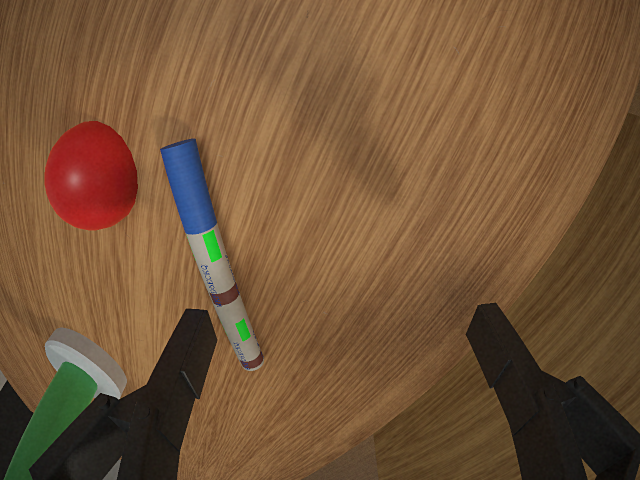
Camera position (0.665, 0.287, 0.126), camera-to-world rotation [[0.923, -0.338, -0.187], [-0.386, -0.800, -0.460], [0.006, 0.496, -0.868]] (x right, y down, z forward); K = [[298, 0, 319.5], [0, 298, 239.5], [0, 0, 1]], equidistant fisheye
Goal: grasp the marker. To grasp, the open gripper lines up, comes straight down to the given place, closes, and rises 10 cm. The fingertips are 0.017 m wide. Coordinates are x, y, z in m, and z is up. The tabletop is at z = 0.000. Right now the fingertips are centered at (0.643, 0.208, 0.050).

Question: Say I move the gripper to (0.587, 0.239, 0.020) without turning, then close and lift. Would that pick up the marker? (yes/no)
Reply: no

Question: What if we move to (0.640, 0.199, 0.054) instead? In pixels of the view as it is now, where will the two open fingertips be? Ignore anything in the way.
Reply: (217, 349) and (468, 342)

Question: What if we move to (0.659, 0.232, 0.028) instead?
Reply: (227, 232) and (480, 231)

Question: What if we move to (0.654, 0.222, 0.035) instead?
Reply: (226, 267) and (479, 263)

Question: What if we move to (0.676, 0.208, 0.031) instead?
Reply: (293, 270) and (516, 264)
